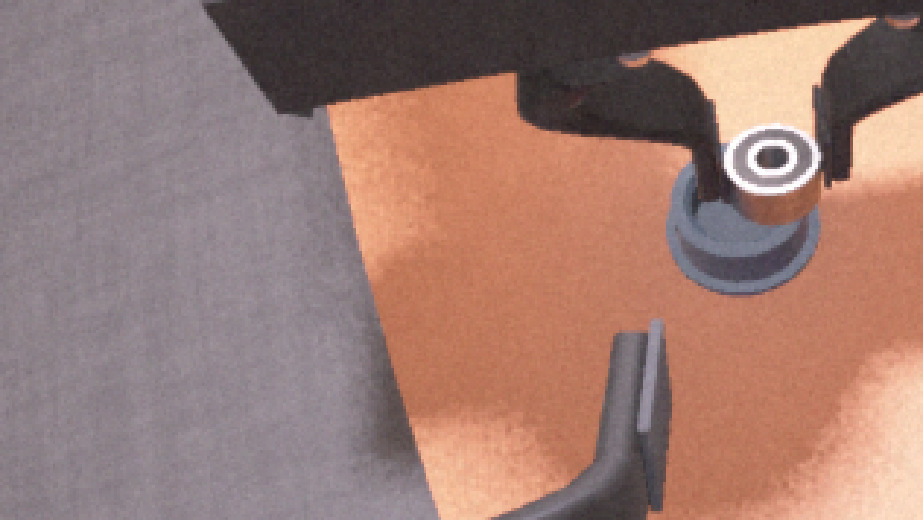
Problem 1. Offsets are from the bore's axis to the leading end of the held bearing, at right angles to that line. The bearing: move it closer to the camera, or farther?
Farther

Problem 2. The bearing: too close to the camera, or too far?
Too close

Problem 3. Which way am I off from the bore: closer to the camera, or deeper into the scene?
Closer to the camera.

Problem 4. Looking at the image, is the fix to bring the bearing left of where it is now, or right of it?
The fix is to bring it left.

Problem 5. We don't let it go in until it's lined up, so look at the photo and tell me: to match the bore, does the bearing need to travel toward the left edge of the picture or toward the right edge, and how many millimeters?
Toward the left edge, 6.5 mm

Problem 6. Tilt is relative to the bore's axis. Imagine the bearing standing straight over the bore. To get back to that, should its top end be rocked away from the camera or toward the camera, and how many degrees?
Toward the camera, 9 degrees.
